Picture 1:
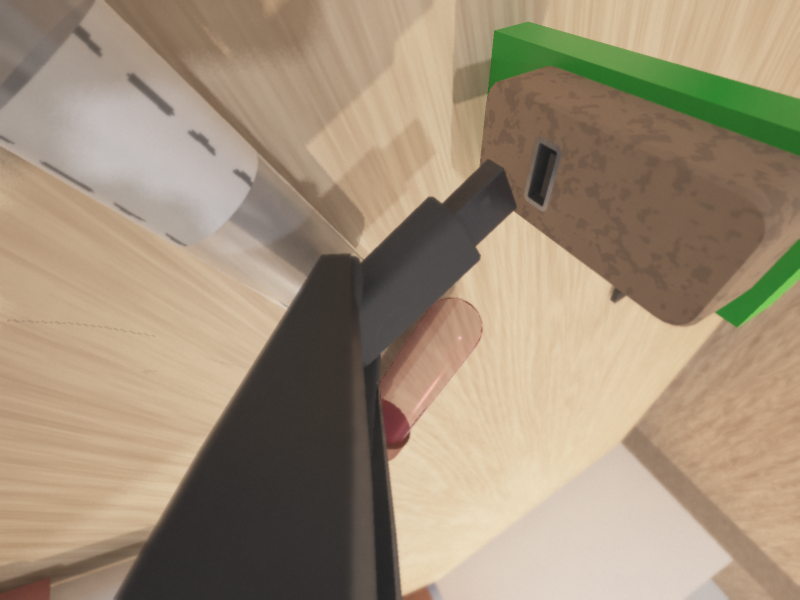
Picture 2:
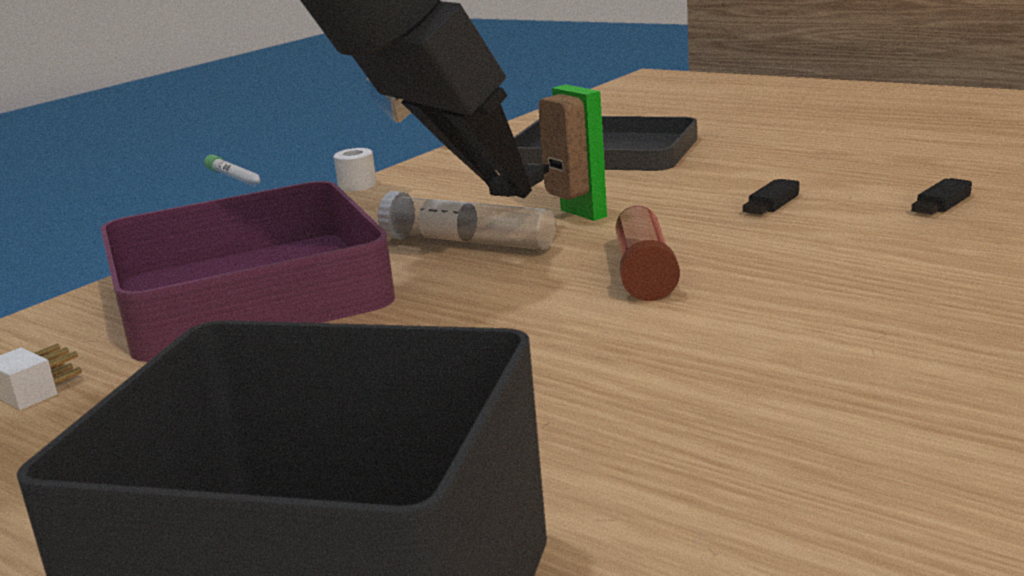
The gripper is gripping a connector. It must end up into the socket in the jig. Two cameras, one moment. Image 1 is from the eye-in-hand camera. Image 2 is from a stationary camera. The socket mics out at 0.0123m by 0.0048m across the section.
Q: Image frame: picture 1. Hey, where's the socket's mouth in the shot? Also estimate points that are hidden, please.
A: (541, 176)

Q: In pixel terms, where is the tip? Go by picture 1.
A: (503, 183)

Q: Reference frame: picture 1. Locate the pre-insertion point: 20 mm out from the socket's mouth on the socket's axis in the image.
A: (460, 209)

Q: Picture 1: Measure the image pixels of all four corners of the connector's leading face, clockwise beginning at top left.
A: (487, 157), (504, 167), (518, 207), (503, 197)

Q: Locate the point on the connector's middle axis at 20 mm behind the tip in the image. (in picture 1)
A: (427, 256)

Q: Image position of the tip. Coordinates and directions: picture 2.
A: (539, 167)

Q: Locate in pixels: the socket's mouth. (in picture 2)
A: (555, 164)

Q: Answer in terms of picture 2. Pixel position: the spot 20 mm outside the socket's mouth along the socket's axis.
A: (528, 172)

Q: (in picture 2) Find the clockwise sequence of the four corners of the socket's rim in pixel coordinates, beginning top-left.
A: (549, 158), (562, 161), (562, 170), (549, 166)

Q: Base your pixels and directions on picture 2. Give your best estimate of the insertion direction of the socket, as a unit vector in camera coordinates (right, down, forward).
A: [0.81, -0.28, 0.52]

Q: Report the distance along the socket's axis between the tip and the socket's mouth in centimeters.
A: 1.01 cm

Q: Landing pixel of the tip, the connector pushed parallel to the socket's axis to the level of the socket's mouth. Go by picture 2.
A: (553, 163)

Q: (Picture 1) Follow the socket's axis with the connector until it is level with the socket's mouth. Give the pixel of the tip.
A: (544, 167)

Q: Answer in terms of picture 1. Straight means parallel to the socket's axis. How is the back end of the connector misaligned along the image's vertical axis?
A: Tilted down

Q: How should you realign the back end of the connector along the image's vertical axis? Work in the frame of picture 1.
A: Tilt it up

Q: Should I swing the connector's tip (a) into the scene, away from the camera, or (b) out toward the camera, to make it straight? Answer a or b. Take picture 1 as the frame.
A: a

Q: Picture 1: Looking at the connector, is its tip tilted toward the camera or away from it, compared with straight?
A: toward

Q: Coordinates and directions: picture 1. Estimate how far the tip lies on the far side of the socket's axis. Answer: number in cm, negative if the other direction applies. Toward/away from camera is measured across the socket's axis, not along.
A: -0.14

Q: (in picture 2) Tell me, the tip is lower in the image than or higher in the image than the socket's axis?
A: higher

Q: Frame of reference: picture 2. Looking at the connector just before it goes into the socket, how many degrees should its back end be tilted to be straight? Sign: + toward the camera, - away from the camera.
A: -27°

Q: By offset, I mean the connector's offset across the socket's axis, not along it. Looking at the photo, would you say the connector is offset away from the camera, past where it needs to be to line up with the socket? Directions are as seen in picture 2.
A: Yes
